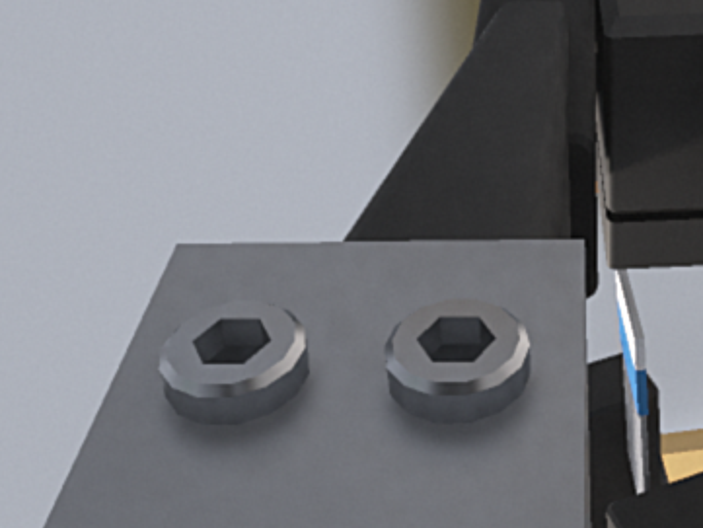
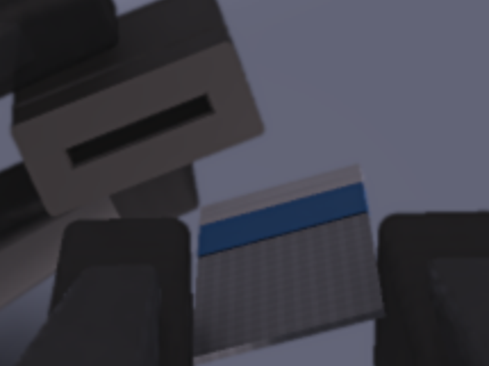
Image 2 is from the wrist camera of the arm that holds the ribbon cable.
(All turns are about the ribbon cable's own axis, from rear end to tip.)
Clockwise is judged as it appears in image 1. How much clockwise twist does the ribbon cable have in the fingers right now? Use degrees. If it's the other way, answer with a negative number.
16

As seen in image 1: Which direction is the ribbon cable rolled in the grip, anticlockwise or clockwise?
Clockwise

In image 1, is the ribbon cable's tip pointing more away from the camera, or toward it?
Toward

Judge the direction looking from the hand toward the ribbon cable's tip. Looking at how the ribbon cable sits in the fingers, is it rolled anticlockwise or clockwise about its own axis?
Anticlockwise

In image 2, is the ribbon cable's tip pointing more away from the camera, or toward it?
Away
